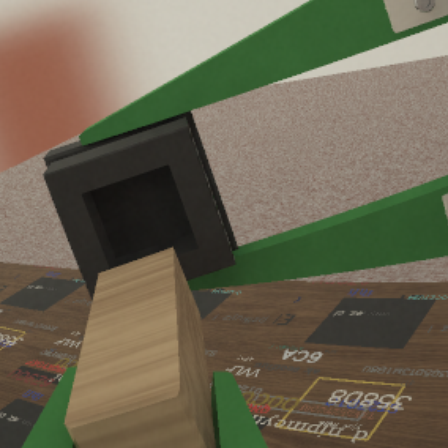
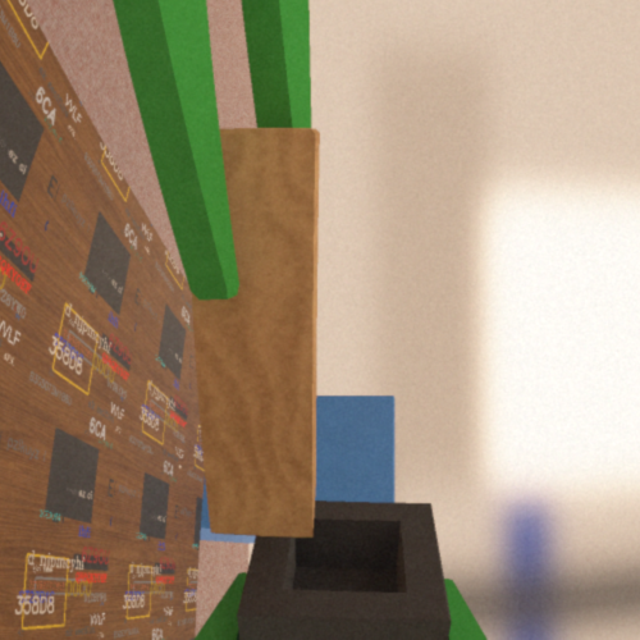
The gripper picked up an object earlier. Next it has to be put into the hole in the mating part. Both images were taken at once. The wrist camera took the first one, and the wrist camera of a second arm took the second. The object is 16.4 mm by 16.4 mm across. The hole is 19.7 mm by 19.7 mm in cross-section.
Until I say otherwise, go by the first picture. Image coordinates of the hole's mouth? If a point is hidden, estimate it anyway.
(140, 221)
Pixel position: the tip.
(150, 293)
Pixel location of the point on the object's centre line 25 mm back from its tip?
(148, 343)
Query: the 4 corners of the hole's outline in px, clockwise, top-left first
(81, 193), (168, 164), (198, 248), (112, 276)
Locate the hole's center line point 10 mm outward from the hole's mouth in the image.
(138, 235)
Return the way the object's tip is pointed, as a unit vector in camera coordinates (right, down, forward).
[0.01, -0.05, 1.00]
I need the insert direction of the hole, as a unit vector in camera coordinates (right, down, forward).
[0.01, -0.05, 1.00]
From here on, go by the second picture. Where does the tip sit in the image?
(266, 509)
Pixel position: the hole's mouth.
(346, 553)
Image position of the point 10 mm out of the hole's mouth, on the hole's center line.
(347, 506)
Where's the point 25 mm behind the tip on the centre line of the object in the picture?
(261, 375)
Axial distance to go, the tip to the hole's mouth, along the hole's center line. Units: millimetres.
7 mm
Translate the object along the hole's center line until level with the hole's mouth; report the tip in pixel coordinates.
(268, 540)
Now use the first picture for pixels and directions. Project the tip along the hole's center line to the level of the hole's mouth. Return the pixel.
(150, 282)
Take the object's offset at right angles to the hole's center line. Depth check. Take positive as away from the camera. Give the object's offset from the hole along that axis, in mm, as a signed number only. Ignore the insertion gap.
+14
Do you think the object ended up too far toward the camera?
No
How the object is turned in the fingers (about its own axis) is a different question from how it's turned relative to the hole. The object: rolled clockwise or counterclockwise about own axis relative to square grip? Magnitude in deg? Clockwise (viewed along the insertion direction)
23° counterclockwise
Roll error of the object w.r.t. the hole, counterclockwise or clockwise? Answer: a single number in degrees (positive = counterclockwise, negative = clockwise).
2
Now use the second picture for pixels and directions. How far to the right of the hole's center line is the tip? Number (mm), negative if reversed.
-14
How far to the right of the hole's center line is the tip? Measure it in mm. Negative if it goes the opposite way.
-14
